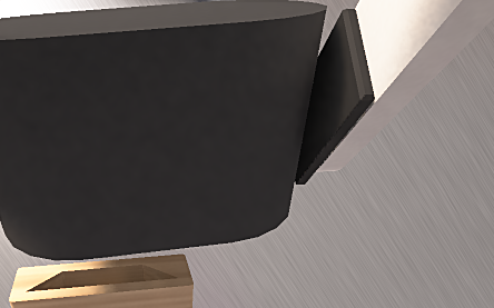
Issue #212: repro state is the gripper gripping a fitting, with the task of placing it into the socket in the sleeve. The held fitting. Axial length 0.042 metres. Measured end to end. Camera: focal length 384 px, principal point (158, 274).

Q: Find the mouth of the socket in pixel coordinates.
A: (102, 276)
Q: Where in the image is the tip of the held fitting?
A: (151, 248)
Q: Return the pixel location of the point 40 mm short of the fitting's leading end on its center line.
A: (135, 34)
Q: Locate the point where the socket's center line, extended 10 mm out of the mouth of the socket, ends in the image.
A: (97, 239)
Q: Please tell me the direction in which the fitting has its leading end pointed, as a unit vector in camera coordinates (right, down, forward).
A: [0.05, 0.78, 0.63]
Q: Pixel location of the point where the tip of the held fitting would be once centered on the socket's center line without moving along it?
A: (99, 250)
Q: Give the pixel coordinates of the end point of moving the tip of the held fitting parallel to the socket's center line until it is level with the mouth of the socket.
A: (152, 273)
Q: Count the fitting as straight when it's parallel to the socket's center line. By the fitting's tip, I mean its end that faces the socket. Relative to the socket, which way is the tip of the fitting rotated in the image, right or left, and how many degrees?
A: Right, 2 degrees
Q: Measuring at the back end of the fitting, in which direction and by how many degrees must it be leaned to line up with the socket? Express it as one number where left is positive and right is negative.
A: -2°
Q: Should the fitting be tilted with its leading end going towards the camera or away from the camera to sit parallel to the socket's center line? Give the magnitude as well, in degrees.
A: Towards, 1 deg
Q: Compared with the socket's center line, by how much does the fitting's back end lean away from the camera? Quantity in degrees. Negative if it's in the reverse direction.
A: -1
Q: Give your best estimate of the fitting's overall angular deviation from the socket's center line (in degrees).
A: 2 deg
